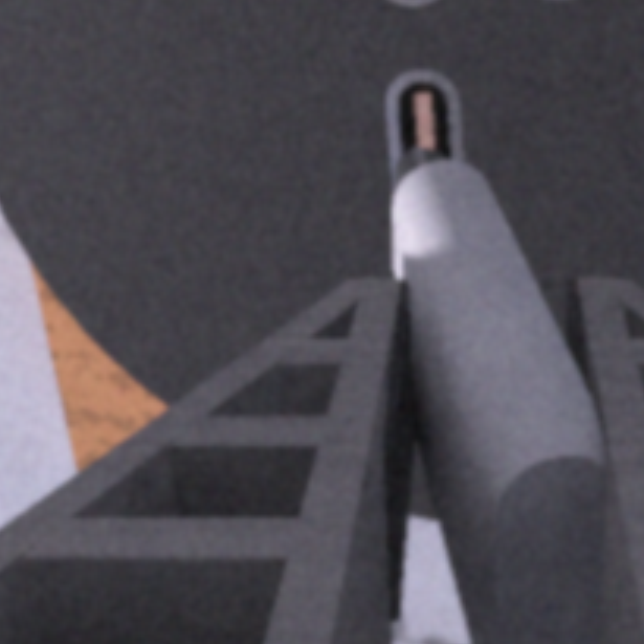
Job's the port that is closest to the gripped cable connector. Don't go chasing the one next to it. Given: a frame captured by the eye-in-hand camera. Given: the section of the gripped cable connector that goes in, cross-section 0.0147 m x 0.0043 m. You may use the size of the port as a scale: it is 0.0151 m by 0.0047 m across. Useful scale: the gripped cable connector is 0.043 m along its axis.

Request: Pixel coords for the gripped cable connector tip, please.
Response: (421, 226)
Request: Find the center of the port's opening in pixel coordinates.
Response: (426, 156)
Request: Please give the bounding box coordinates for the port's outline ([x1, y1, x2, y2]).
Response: [396, 81, 455, 227]
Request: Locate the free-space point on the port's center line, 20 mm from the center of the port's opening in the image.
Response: (415, 265)
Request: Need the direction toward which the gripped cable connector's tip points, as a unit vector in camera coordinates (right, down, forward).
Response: [-0.21, -0.41, 0.88]
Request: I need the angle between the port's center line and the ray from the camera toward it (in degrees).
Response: 25°
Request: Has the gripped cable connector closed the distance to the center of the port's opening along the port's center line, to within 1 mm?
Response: no
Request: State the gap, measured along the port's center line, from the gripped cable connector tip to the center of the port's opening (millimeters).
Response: 13.7 mm
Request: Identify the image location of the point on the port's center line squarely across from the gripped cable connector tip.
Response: (419, 226)
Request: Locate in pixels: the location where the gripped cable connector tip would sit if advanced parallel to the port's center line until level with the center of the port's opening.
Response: (428, 155)
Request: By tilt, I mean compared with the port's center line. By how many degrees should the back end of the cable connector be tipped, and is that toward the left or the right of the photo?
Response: 12°, toward the left.
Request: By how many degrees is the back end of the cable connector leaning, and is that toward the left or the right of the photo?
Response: 12°, toward the right.
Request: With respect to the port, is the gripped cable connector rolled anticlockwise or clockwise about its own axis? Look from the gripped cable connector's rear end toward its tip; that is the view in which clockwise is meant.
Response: clockwise
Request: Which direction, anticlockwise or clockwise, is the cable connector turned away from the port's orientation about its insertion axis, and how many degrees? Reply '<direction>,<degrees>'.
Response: clockwise,3
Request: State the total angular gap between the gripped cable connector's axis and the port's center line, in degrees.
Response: 12°
